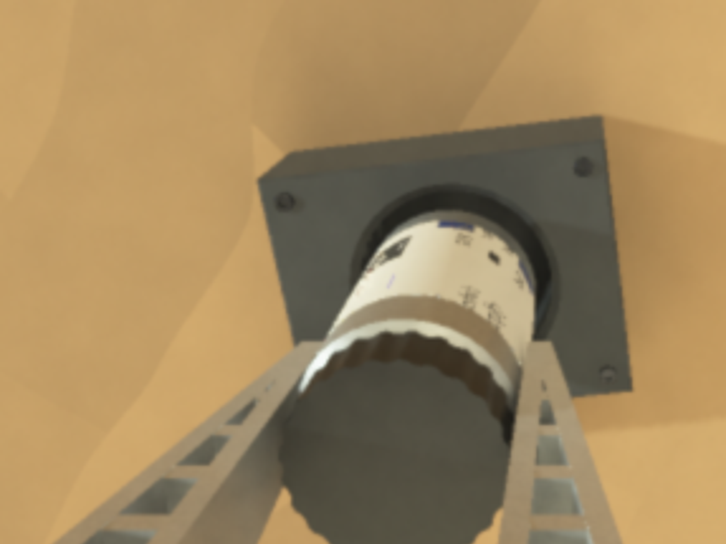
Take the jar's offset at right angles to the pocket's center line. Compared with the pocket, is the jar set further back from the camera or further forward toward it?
Further forward
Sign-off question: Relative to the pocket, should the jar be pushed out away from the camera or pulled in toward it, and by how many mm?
Out away from the camera, 2.2 mm
